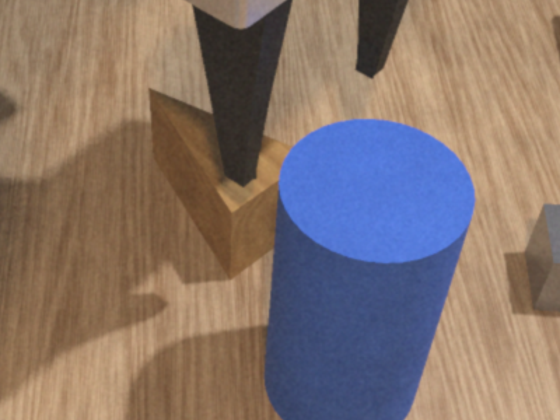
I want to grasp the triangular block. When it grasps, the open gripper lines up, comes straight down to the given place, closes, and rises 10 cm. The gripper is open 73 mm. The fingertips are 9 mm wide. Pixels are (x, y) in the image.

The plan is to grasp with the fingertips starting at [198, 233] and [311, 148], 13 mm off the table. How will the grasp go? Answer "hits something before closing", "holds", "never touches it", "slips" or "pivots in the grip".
holds
